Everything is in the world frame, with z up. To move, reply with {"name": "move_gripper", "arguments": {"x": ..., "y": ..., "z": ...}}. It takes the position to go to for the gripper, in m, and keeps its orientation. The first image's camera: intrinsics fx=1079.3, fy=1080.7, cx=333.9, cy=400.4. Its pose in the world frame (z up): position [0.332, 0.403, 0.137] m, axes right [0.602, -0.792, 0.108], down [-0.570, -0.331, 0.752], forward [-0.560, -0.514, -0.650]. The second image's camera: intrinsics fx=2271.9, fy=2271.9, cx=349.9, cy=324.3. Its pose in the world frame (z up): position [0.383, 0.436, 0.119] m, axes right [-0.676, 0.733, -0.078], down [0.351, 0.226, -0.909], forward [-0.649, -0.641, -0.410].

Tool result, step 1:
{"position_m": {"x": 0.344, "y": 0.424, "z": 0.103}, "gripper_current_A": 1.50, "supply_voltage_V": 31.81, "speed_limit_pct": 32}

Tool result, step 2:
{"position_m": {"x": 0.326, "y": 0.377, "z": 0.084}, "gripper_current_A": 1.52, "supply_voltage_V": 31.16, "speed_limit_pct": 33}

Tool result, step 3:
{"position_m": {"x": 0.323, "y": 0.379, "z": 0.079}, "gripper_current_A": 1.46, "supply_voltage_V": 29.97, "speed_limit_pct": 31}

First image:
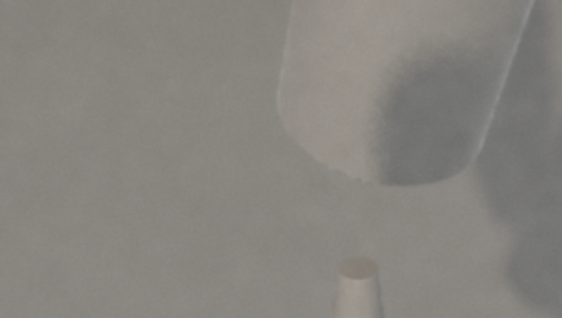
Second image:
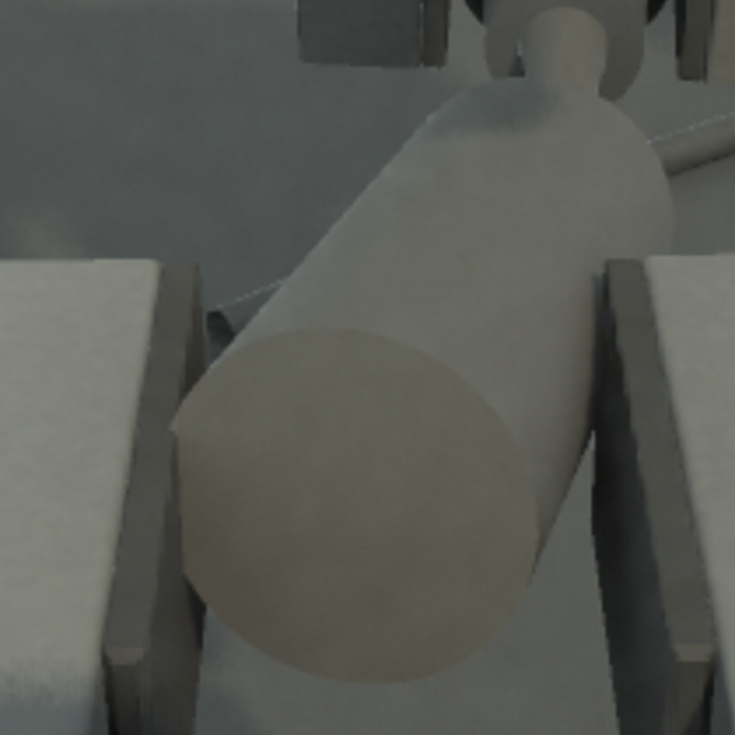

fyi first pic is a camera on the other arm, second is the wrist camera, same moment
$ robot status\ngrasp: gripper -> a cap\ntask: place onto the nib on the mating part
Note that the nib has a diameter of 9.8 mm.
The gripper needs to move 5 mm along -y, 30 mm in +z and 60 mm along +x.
{"name": "move_gripper", "arguments": {"x": 0.383, "y": 0.374, "z": 0.109}}
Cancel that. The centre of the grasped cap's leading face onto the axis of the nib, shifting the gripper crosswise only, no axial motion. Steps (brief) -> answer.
Now at {"x": 0.323, "y": 0.379, "z": 0.079}
Move by {"x": -0.001, "y": 0.001, "z": -0.001}
x: 0.323 - 0.001 = 0.322
y: 0.379 + 0.001 = 0.380
z: 0.079 - 0.001 = 0.078
Answer: {"name": "move_gripper", "arguments": {"x": 0.322, "y": 0.380, "z": 0.078}}
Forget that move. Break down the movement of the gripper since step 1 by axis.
{"x": -0.021, "y": -0.045, "z": -0.024}
